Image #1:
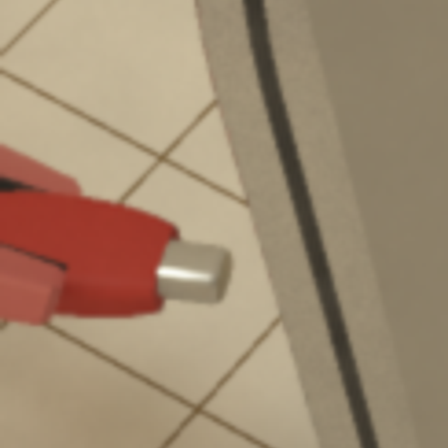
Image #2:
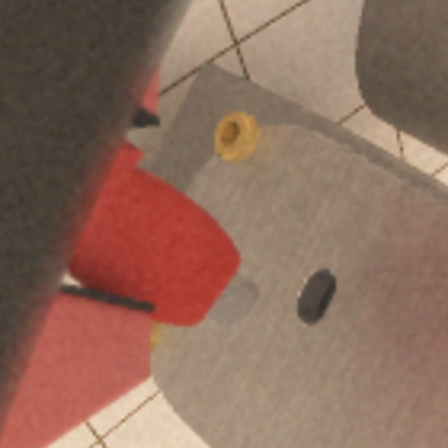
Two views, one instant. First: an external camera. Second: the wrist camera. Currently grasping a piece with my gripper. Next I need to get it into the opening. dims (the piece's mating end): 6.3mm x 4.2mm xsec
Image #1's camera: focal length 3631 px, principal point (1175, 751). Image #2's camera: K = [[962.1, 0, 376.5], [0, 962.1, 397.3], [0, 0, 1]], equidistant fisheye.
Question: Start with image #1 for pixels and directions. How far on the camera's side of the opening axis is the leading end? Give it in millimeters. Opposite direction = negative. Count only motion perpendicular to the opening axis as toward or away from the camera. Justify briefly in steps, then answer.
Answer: Image #1: leading end at (224, 276), opening at (319, 238)
Image #2: leading end at (239, 303), opening at (315, 296)
Let g be the gap along the axis, d the offset away from image #1's camera, and s the offset downward in image #1
s ≈ 3.3 mm
In image #1 it looks 9.5 mm out along the axis: 0.99 g - 0.14 d = 9.5
In image #2 it looks 2.9 mm across the axis (down is positive): -0.81 d + 0.59 s = 2.9
Solving: g = 9.4 mm, d = -1.2 mm
Final answer: 1.2
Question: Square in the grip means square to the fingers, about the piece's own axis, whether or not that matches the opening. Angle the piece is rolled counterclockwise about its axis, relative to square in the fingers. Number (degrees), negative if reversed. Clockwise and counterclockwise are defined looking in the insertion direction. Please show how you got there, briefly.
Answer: Across its leading end, its midline runs from (217, 298) to (231, 254)
Square in the fingers, that would run from (216, 285) to (233, 267)
So it's rolled about 33° clockwise
Final answer: -33
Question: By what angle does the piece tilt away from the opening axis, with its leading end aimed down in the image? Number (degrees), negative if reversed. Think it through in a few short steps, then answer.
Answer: Leading end at (224, 276)
10 mm back along its center line: (125, 263)
If it were straight, that would be at (122, 281)
The difference has a component of 18.6 px up in the image
At about 10.26 px/mm, that's 18.6 / 10.26 = 1.8 mm
Its tail end leans asin(1.8 / 10) = 10° that way, so its leading end points down in the image
Final answer: 10
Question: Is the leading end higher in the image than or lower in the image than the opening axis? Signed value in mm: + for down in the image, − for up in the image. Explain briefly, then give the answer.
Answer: Leading end at (224, 276), opening at (319, 238)
Gap along the axis ≈ 9.4 mm
Pushed straight in, it lands at (320, 271)
Its miss has a component of 33.4 px down in the image
Scale that way ≈ 10.22 px/mm
Offset = 33.4 / 10.22 = 3.3 mm
Final answer: 3.3
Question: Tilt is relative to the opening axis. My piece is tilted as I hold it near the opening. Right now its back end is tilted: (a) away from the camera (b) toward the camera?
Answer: a
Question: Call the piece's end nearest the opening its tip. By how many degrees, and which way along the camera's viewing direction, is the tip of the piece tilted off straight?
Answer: 7° toward the camera
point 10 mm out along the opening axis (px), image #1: (217, 243)
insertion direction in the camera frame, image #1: [1.00, -0.06, 0.08]
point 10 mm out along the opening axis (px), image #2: (255, 279)
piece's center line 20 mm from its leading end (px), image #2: (116, 229)
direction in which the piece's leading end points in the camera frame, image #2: [0.45, 0.27, 0.85]
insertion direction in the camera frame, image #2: [0.58, 0.09, 0.81]
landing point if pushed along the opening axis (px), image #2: (296, 317)
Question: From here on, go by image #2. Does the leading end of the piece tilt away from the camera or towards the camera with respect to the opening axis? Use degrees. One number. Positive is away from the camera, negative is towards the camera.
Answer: 5
